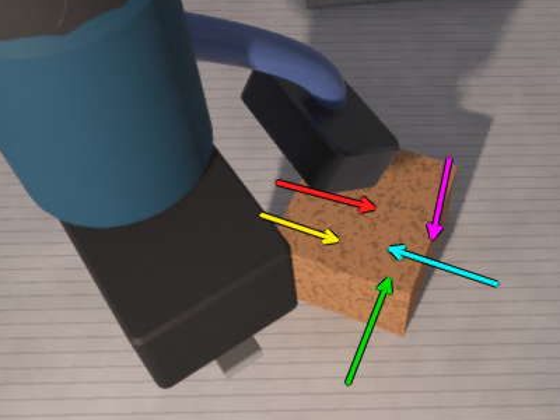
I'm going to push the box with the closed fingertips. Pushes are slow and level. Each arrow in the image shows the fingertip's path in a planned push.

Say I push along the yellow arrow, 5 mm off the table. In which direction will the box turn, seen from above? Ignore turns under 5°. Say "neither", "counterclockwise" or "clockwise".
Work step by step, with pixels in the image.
The push goes from (261, 215) to (336, 240).
In the image, it goes mostly right.
The center of mass is at (365, 230). Projected to the push's height, it's at (364, 249).
The push's line passes through the center of mass.
Pushing right, through the center of mass, slides it with almost no turn.
Answer: neither
